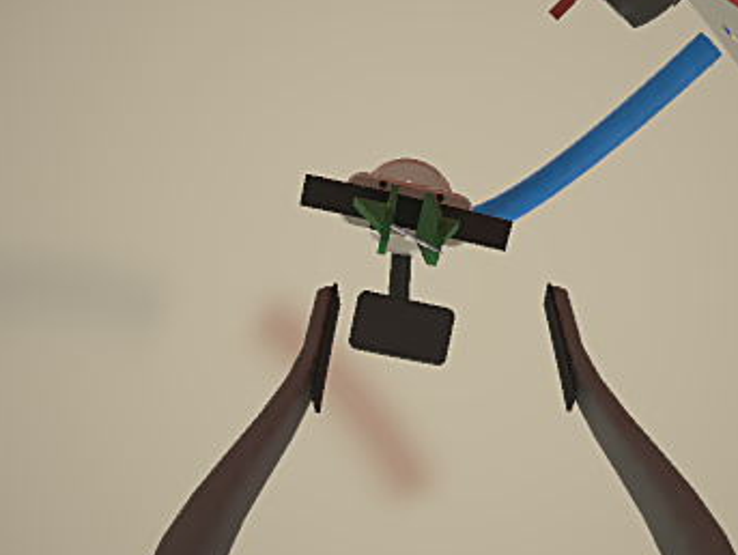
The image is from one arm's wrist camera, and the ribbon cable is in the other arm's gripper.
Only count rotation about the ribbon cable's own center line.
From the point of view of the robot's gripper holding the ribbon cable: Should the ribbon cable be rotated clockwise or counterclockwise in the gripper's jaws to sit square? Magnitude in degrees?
16 degrees clockwise
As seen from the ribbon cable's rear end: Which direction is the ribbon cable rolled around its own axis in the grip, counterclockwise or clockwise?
Counterclockwise
